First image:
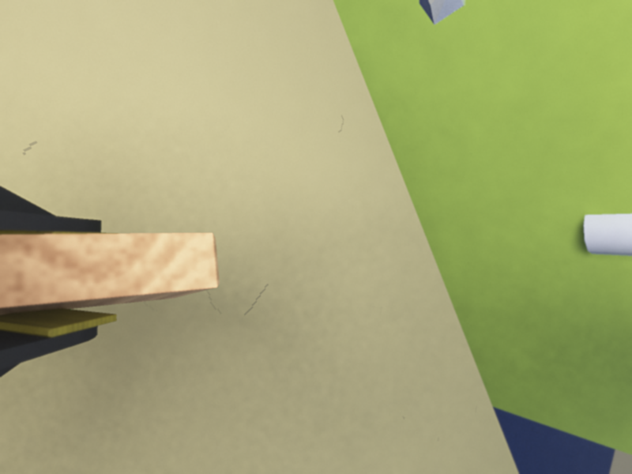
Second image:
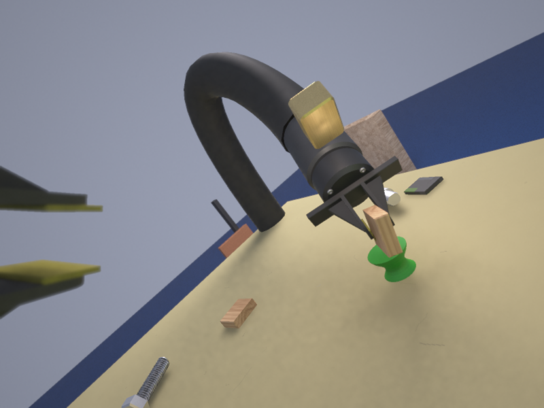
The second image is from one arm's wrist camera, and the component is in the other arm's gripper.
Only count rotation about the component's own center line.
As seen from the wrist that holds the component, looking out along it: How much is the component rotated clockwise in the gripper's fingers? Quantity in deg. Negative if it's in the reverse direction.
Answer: -12
